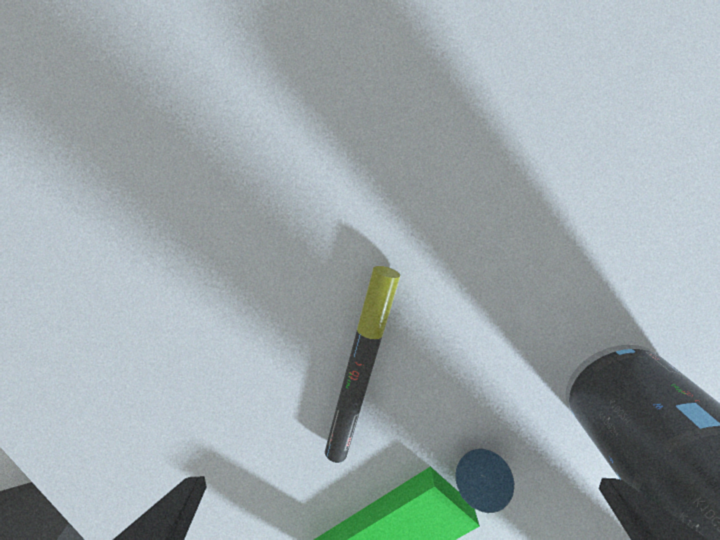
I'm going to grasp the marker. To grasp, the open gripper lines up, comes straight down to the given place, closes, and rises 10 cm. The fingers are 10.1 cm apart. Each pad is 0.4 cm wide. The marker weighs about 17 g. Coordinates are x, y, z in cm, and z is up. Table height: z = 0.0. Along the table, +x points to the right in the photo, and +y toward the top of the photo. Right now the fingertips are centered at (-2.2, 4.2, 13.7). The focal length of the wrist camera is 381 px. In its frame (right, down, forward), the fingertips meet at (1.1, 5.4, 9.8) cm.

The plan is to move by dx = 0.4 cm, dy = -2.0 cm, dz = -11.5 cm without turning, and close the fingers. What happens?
The fingers miss it, and close on air.

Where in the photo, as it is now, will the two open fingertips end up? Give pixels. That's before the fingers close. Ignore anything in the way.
(298, 326) and (479, 326)

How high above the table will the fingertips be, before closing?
2.3 cm
